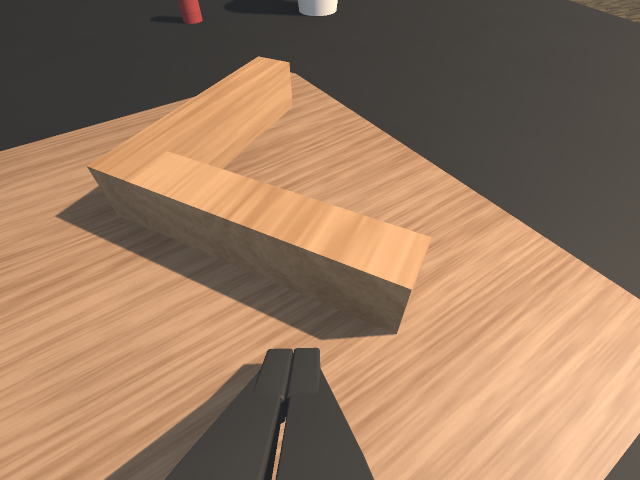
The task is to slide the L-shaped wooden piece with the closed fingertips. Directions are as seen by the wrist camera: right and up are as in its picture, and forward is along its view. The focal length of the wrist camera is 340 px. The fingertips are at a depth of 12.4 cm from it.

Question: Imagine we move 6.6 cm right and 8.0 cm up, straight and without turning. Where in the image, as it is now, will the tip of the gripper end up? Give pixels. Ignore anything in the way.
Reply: (475, 139)

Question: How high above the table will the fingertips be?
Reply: 6.1 cm

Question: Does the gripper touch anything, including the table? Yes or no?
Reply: Yes

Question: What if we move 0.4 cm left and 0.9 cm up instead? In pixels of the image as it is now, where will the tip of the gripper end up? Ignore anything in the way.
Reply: (283, 333)

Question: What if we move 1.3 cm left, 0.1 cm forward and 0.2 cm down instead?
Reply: (257, 364)

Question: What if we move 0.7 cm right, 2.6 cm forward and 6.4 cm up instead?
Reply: (314, 193)
